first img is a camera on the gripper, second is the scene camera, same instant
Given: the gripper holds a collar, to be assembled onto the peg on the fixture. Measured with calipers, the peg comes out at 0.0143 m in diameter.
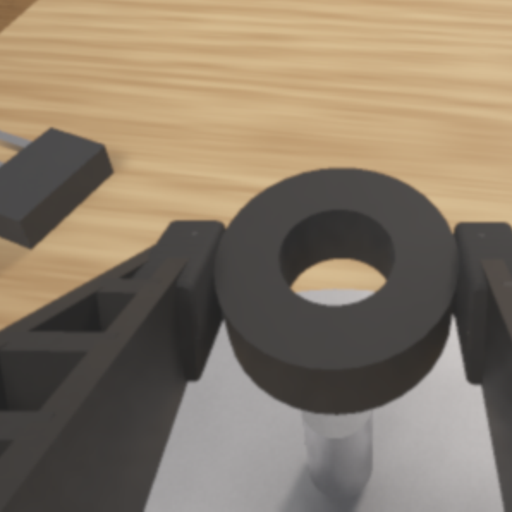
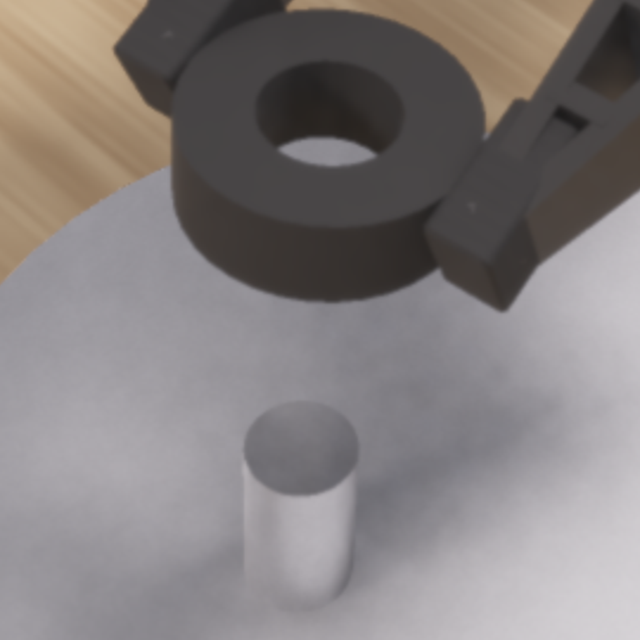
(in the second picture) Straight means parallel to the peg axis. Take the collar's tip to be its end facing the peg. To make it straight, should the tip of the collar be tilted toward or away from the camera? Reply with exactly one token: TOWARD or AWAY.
AWAY

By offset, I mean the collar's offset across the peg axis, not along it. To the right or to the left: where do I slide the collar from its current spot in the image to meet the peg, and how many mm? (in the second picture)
To the left, 2 mm

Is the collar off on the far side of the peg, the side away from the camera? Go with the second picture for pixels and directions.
Yes

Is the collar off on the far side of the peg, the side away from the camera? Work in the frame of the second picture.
Yes

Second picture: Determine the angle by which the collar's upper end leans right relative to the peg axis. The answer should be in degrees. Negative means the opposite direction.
2

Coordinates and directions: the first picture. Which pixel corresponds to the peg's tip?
(336, 401)

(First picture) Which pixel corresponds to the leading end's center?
(339, 303)

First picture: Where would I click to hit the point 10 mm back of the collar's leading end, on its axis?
(337, 263)

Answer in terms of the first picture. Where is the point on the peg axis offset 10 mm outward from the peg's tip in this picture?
(334, 374)

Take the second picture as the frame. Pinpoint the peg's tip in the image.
(301, 447)

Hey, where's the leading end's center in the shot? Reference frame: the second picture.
(324, 189)

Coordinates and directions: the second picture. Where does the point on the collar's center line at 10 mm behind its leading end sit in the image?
(329, 126)

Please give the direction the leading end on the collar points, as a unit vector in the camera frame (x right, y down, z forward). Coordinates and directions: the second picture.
[-0.10, 0.74, 0.67]

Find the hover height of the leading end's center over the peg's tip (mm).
41 mm

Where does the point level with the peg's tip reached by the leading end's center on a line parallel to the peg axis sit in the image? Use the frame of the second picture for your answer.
(318, 405)

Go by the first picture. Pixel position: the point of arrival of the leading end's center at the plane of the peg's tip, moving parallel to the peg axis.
(347, 434)
